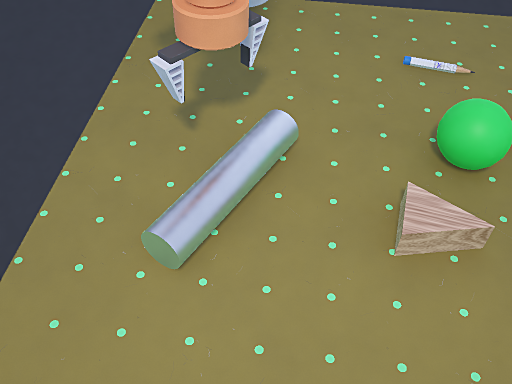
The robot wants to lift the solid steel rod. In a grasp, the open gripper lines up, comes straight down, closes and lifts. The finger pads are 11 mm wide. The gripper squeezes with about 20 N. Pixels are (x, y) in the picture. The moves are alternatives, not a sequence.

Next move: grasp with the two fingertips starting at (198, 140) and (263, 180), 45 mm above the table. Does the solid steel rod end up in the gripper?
No

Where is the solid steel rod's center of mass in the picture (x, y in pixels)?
(228, 181)

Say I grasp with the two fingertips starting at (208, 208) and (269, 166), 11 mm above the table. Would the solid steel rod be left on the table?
Yes.
